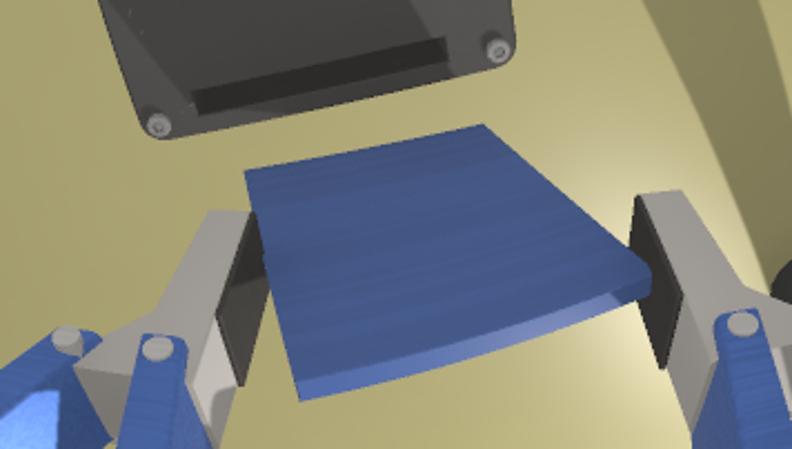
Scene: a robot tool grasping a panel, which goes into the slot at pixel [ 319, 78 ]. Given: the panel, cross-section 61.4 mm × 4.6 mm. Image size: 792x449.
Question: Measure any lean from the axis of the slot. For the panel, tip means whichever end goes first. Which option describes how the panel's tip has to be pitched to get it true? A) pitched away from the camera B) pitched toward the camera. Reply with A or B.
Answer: B
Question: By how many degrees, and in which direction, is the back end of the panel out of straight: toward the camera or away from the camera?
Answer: 5.6°, toward the camera
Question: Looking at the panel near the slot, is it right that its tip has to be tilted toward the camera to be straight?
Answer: Yes
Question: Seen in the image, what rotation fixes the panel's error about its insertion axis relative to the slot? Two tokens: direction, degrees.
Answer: anticlockwise 7.0
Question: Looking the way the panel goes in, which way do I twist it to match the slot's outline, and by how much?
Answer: Counterclockwise, 7.0°
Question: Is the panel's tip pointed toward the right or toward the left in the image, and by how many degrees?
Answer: Toward the left, 9.5°
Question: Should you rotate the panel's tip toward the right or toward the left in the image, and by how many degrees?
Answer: Toward the right, 9.5°
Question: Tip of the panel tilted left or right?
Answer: Left
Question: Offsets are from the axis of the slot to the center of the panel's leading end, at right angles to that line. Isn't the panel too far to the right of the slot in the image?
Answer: Yes
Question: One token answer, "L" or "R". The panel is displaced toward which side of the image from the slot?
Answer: R
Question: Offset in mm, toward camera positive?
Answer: -20 mm
